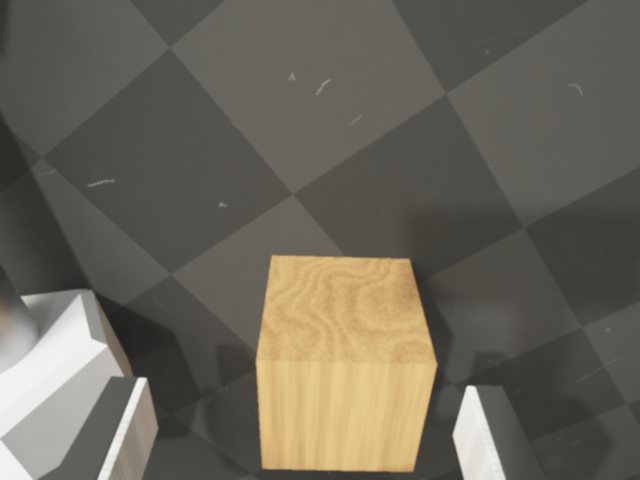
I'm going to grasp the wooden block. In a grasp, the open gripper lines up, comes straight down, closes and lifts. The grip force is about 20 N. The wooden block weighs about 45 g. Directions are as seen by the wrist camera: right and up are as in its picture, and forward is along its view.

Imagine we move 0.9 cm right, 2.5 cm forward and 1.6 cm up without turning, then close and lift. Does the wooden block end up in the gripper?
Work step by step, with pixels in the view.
Open fingertips: (211, 323) and (464, 330)
Their height above the table: 1.3 cm
Way in: clear.
The fingers overlap it by 2.9 cm from their tips.
Width at the pads: 4.1 cm
Once gripped, the pads press on it head-on.
Weight: about 45 g
Center of mass: (339, 359), 0.5 cm horizontally from the middle of where it's gripped
The pads can hold that.
Answer: Yes
